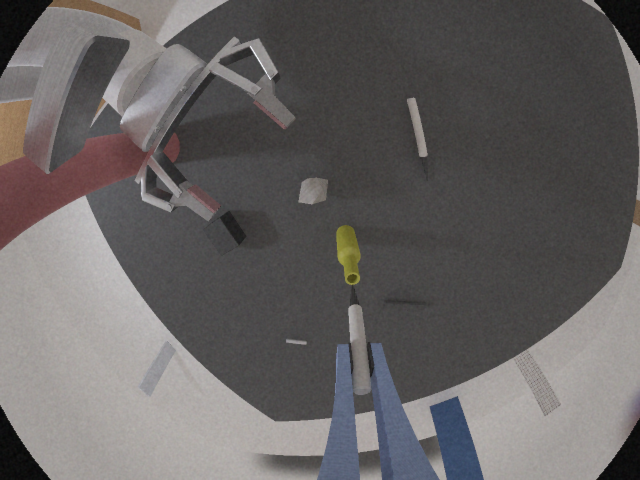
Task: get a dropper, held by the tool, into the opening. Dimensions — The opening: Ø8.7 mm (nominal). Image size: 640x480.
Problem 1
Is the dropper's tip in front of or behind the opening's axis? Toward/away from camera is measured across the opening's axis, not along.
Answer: Behind

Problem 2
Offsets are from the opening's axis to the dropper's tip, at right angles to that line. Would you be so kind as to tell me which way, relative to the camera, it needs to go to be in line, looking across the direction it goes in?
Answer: Toward the camera
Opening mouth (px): (352, 278)
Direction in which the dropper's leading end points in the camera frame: [0.04, -0.43, 0.90]
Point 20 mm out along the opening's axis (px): (354, 294)
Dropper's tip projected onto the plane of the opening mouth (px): (352, 283)
